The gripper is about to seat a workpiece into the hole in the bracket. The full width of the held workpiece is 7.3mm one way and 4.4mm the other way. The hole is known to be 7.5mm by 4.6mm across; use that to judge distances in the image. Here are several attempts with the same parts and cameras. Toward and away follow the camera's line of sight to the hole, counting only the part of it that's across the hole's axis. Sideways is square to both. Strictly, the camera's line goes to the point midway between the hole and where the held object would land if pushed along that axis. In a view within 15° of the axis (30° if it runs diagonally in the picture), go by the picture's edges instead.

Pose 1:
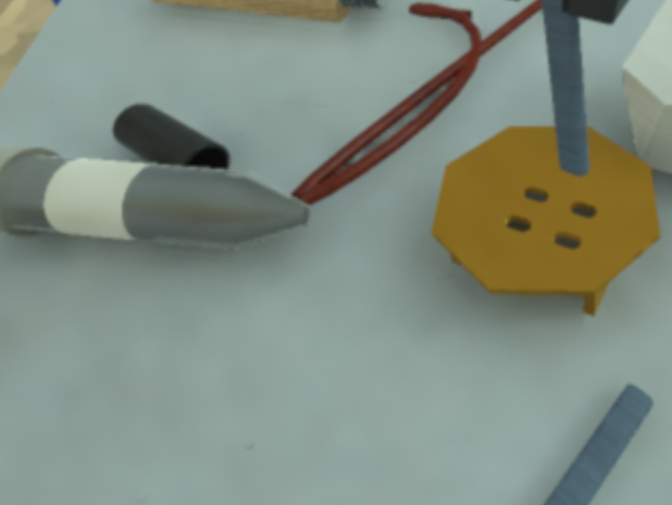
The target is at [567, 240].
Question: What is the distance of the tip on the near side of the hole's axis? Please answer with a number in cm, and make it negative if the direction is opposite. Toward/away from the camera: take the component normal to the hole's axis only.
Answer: +0.3

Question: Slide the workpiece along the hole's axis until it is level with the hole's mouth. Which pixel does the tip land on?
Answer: [574, 249]

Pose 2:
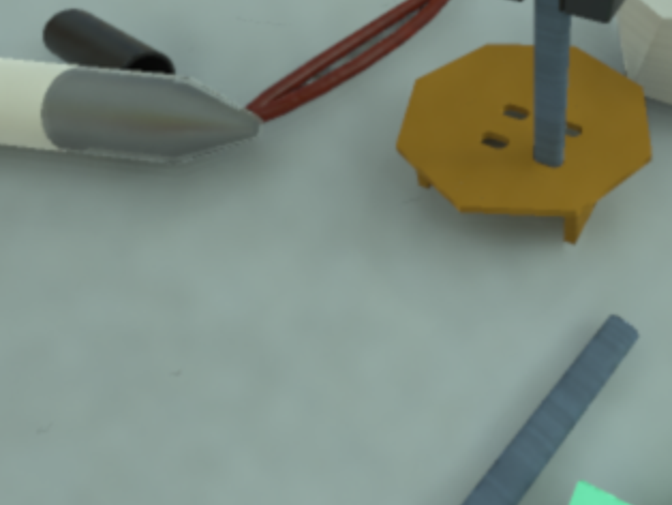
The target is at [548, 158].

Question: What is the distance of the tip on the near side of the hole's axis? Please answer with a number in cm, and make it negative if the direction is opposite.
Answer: 0.0

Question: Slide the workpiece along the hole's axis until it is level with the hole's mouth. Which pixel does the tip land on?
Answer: [548, 158]

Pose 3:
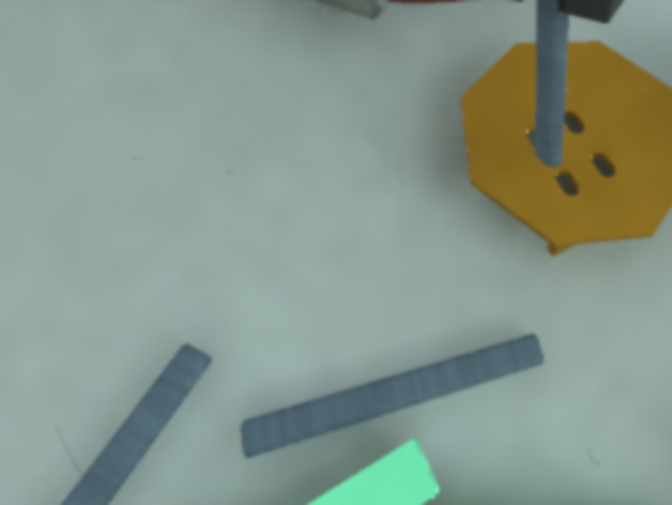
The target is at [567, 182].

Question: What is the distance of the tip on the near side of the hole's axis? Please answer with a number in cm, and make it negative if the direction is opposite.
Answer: +0.3

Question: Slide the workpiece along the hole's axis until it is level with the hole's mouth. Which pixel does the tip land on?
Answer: [539, 182]

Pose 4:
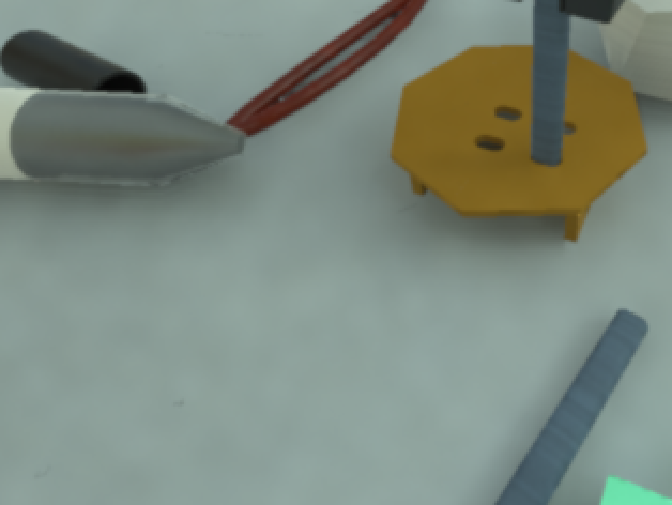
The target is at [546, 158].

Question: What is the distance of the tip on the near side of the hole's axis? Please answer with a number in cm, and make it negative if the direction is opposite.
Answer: 0.0

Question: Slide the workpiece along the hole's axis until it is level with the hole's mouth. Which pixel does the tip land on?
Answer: [546, 158]

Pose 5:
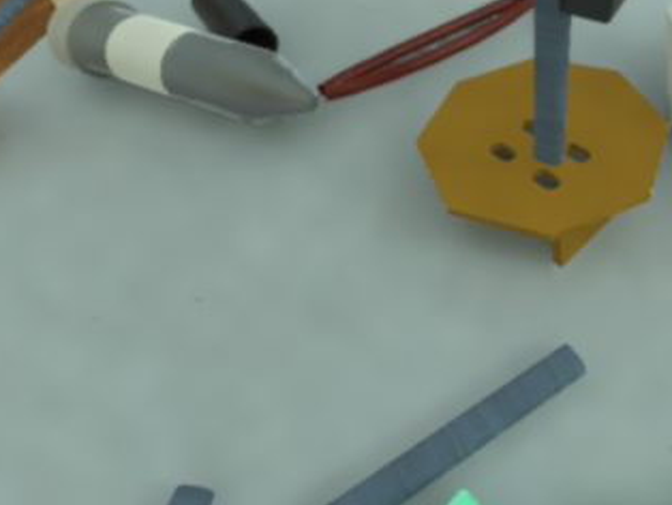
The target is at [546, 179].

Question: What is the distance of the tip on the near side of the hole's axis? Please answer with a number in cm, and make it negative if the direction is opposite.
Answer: -0.1

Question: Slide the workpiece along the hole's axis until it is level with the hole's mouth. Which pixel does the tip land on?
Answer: [549, 176]

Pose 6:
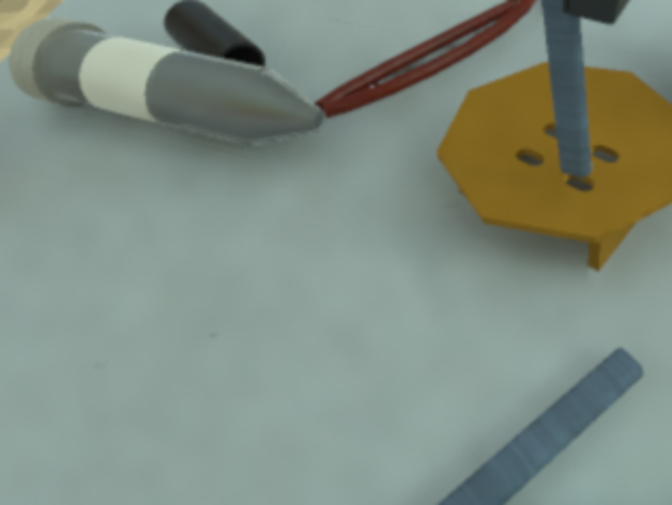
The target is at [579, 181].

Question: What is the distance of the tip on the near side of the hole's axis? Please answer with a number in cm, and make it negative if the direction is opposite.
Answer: +0.1

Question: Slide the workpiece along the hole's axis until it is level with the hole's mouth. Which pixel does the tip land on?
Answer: [575, 185]

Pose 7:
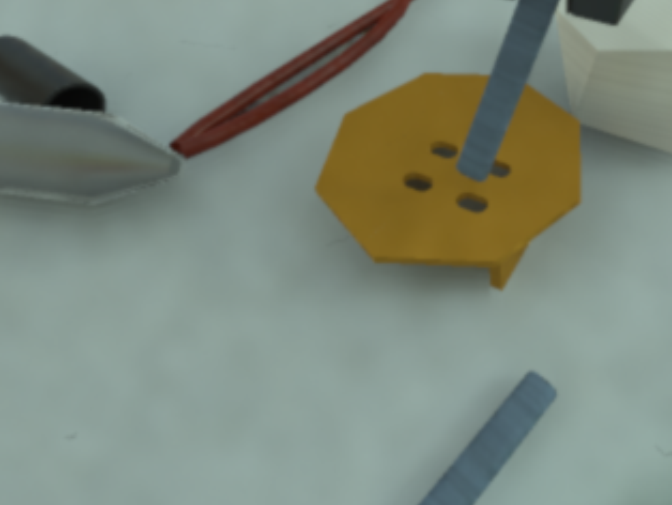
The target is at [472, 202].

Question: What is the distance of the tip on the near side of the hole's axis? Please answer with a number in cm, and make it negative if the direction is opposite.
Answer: -0.2

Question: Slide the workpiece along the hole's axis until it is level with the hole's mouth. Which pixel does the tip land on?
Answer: [473, 196]

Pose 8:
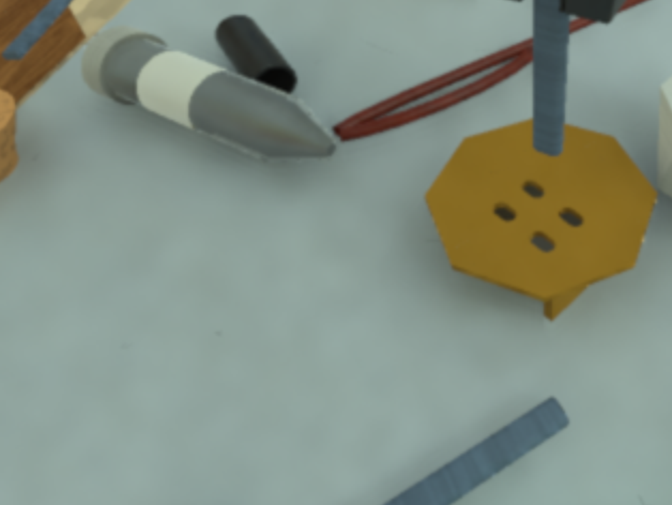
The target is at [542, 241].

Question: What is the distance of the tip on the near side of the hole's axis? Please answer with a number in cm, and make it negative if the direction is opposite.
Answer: -0.5

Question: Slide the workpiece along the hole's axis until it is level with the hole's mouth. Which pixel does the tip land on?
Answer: [545, 227]
